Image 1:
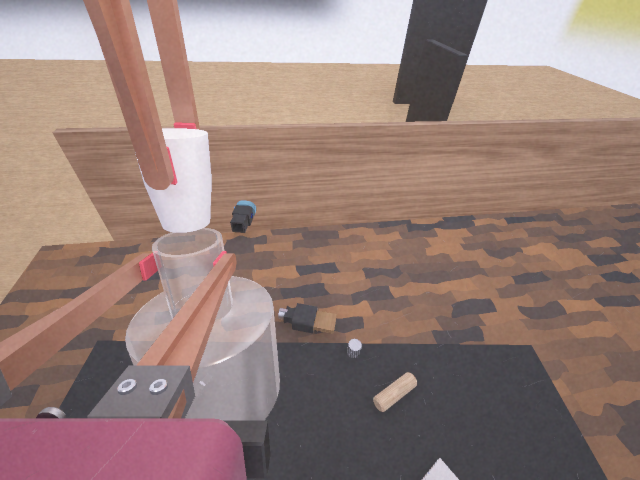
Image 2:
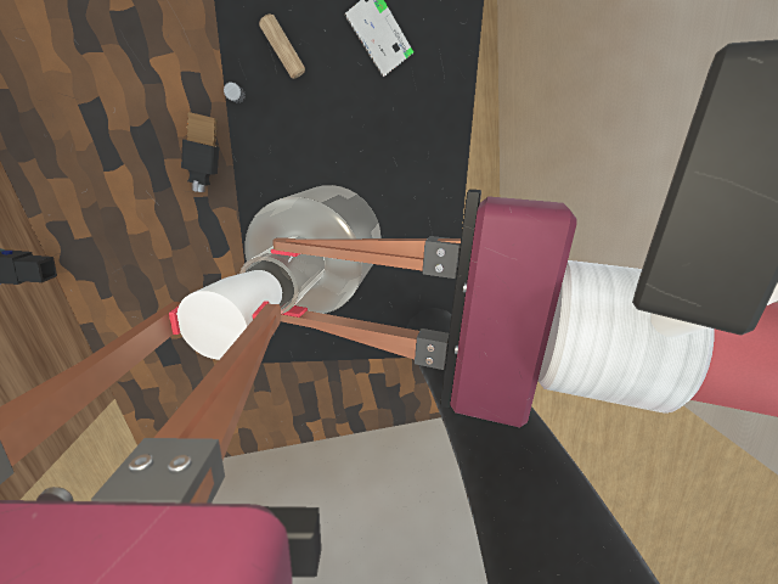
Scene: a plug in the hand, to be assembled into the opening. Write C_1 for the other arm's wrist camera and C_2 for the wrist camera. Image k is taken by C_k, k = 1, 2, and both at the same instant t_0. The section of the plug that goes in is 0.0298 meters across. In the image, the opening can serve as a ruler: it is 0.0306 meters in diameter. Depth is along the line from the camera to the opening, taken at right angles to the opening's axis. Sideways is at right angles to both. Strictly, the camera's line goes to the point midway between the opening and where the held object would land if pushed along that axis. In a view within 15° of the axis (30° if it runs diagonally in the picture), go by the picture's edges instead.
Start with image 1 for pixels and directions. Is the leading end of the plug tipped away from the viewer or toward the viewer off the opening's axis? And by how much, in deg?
2 deg away

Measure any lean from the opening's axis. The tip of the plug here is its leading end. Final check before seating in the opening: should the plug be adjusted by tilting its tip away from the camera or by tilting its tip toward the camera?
It should be adjusted by tilting its tip 2° toward the camera.

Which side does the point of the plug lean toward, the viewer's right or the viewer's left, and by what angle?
The viewer's left, 2°

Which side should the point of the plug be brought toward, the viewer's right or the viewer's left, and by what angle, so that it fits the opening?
The viewer's right, 2°

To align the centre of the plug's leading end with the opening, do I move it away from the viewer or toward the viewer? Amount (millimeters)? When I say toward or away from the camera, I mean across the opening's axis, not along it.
3.2 mm away

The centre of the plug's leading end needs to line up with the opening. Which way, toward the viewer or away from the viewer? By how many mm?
3.2 mm away
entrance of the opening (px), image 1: (188, 241)
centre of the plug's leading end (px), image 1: (186, 222)
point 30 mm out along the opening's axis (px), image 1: (176, 187)
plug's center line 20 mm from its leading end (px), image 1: (180, 185)
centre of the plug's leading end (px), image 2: (261, 290)
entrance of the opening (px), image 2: (268, 286)
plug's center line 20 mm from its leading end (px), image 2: (242, 304)
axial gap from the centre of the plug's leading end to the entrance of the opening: 11.7 mm
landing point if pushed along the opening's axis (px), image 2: (271, 282)
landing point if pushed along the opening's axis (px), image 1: (191, 242)
